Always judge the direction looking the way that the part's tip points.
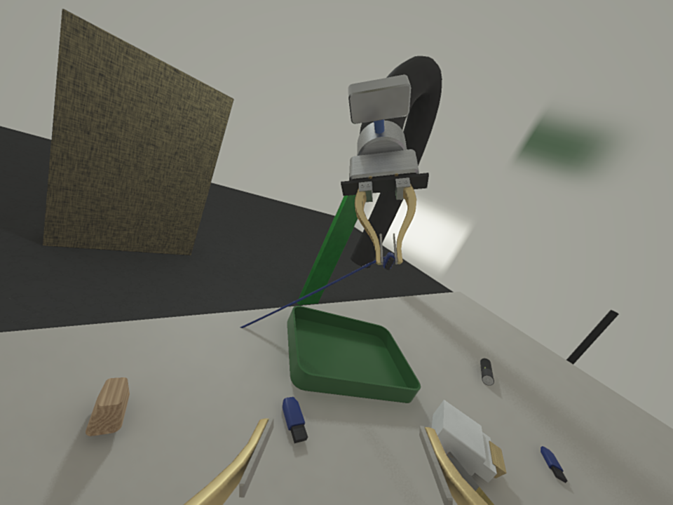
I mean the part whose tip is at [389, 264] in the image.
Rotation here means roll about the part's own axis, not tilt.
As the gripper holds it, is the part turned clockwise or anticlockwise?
anticlockwise
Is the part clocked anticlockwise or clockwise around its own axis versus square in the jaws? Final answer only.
anticlockwise
